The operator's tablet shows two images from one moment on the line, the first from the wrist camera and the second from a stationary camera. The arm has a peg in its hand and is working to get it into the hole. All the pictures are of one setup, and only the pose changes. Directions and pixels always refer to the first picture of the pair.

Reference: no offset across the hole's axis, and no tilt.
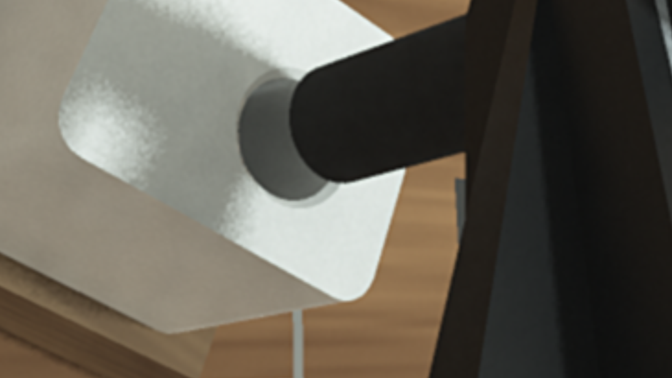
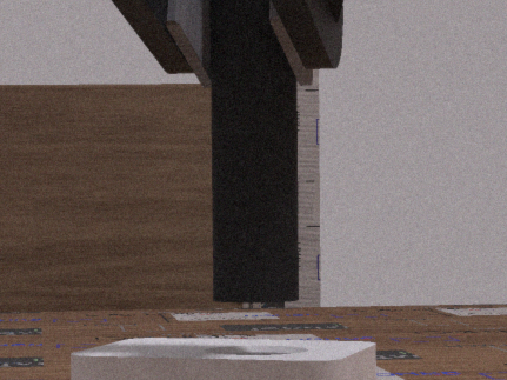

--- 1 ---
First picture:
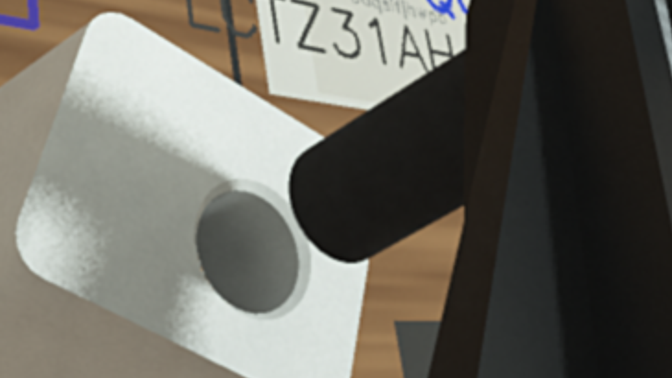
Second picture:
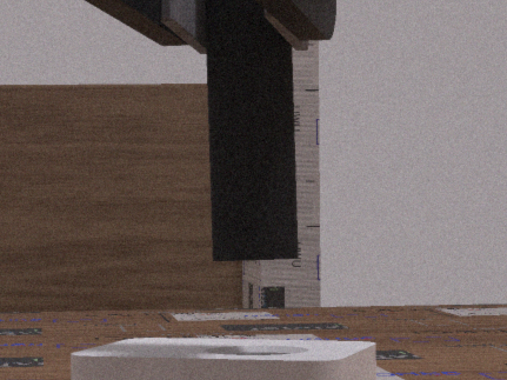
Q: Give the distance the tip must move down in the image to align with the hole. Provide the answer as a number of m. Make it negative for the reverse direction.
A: 0.0000

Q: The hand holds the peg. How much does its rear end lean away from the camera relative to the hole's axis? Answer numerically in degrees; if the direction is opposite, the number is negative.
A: 0

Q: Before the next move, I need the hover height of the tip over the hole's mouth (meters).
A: 0.0160
